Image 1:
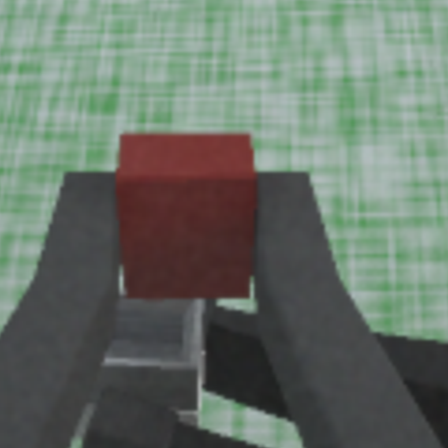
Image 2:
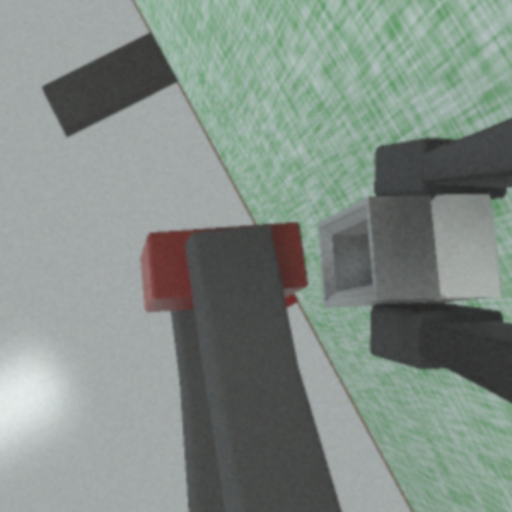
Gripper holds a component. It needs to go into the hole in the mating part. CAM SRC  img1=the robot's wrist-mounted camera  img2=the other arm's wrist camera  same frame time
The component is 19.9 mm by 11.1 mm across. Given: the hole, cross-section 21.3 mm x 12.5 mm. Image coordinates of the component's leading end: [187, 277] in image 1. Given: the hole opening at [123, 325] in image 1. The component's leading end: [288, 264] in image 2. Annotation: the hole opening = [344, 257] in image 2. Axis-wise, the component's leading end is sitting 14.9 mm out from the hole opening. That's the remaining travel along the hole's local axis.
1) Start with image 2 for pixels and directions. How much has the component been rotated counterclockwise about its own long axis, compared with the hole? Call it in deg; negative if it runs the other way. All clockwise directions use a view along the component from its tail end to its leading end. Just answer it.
4
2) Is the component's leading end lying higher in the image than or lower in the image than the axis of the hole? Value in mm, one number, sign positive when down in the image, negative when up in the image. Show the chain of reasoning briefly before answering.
Leading end at [288, 264], hole at [344, 257]
Gap along the axis ≈ 14.9 mm
Pushed straight in, it lands at [369, 262]
Its miss has a component of 5.9 px down in the image
Scale that way ≈ 5.25 px/mm
Offset = 5.9 / 5.25 = 1.1 mm
=> 1.1
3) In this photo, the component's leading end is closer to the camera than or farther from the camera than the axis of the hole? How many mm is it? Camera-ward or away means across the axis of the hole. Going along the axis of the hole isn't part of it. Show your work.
Image 2: leading end at [288, 264], hole at [344, 257]
Image 1: leading end at [187, 277], hole at [123, 325]
Let g be the gap along the axis, d the offset away from image 2's camera, and s the offset downward in image 2
s ≈ 1.1 mm
In image 2 it looks 9.6 mm out along the axis: 0.93 g + 0.36 d = 9.6
In image 1 it looks 11.1 mm across the axis (right is positive): -0.96 d - 0.29 s = 11.1
Solving: g = 14.9 mm, d = -11.9 mm
=> Closer, 11.9 mm
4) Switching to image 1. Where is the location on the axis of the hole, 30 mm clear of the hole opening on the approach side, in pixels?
[113, 192]
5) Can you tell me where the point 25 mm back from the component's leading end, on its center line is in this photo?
[185, 158]
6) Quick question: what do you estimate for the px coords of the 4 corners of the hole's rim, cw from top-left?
[70, 297], [185, 304], [180, 354], [58, 346]
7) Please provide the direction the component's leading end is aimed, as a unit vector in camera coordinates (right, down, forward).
[0.01, 0.86, 0.50]
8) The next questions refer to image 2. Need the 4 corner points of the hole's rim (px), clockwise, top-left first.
[323, 235], [362, 216], [368, 283], [327, 292]
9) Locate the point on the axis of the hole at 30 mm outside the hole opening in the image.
[195, 261]
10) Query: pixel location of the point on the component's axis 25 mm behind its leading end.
[150, 275]
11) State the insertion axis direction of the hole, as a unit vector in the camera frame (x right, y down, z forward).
[1.00, -0.02, 0.06]
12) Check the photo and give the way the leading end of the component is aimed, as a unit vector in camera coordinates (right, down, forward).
[0.99, -0.07, 0.07]
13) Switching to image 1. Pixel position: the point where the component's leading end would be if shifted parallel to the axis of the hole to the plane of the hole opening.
[188, 338]
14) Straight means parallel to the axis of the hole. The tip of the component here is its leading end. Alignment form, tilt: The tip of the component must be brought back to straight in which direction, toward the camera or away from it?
The tip must be brought back 3° toward the camera.
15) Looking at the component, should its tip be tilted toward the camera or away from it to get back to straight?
toward
